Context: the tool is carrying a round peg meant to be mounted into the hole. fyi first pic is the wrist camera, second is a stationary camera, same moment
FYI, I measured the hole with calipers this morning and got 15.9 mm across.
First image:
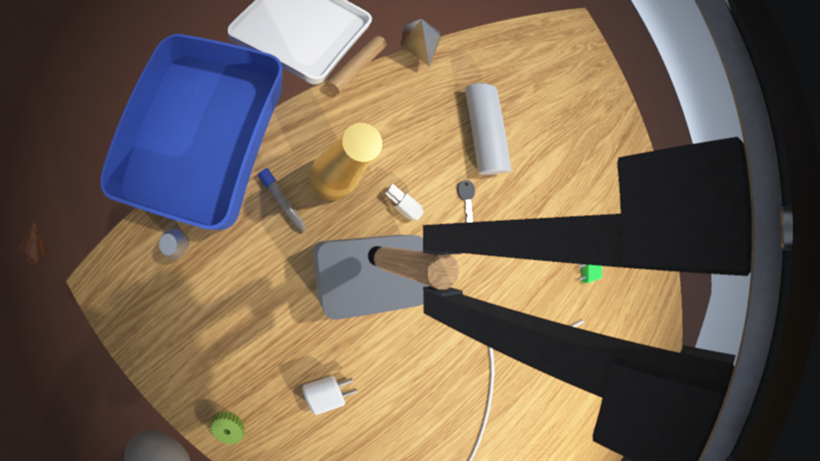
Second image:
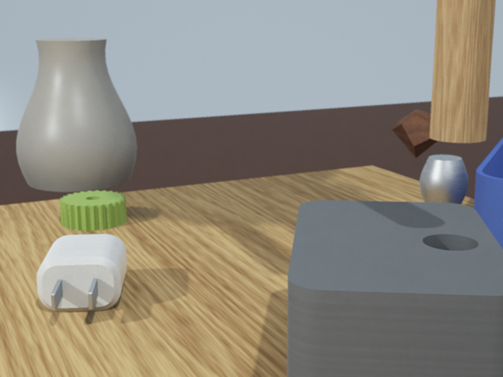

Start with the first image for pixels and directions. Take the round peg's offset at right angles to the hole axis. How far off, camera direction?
3.8 mm too close to the camera.
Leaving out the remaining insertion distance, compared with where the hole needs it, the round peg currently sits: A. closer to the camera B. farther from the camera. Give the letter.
A
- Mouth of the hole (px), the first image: (377, 256)
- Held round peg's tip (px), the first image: (385, 258)
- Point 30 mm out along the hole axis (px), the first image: (390, 259)
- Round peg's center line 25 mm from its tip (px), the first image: (398, 261)
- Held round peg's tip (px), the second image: (457, 138)
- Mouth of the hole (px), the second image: (450, 242)
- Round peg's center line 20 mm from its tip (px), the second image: (461, 67)
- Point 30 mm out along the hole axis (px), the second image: (456, 139)
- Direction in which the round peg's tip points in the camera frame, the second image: [0.00, 0.97, 0.23]
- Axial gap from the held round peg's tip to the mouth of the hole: 29.9 mm
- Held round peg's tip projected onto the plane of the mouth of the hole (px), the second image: (451, 238)
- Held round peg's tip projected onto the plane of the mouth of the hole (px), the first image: (372, 255)
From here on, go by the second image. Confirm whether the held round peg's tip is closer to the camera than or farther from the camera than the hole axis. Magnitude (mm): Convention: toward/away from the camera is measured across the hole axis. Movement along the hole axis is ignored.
3.8 mm farther
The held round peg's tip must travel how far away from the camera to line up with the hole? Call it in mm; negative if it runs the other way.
-3.8
